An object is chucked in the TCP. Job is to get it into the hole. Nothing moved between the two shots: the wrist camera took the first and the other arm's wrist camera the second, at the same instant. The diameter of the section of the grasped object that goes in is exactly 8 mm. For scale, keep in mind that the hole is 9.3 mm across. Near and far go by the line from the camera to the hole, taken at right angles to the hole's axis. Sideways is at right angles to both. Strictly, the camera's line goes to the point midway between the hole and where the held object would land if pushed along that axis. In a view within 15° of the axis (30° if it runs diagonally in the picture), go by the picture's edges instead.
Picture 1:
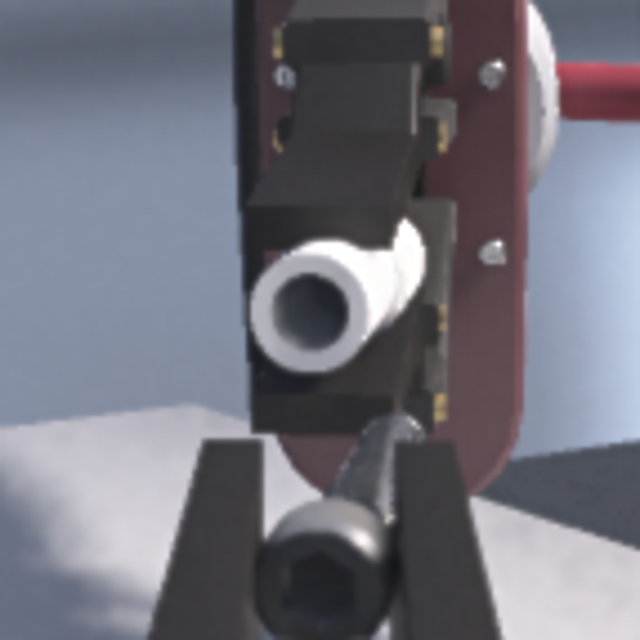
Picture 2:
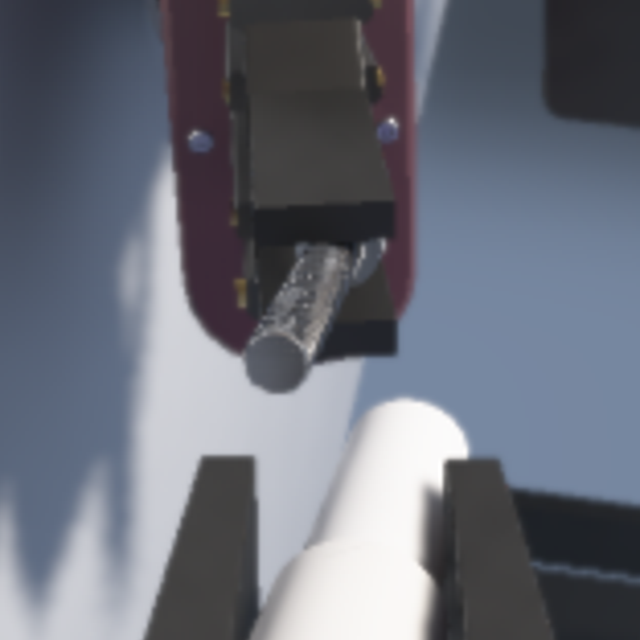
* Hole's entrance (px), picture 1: (310, 312)
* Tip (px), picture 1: (394, 445)
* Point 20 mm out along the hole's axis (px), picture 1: (284, 335)
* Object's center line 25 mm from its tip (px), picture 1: (367, 497)
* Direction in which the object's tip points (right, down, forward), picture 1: [0.22, -0.20, 0.96]
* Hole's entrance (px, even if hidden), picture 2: (406, 457)
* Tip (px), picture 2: (275, 364)
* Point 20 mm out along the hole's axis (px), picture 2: (427, 391)
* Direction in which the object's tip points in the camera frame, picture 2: [-0.16, 0.39, -0.91]
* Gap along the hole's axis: 1.0 mm
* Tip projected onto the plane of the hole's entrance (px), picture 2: (273, 367)
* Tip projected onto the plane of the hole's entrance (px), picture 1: (395, 443)
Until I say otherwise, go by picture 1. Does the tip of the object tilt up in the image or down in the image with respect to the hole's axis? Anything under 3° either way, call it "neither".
neither
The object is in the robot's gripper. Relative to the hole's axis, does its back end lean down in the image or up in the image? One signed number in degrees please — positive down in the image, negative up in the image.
1
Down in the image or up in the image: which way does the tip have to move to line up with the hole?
Up
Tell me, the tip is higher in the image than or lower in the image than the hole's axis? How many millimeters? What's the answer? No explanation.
15.2 mm lower
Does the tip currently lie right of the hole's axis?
Yes
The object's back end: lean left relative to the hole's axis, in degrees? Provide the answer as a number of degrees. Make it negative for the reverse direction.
1
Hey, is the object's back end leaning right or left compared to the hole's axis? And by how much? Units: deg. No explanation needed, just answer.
1° left
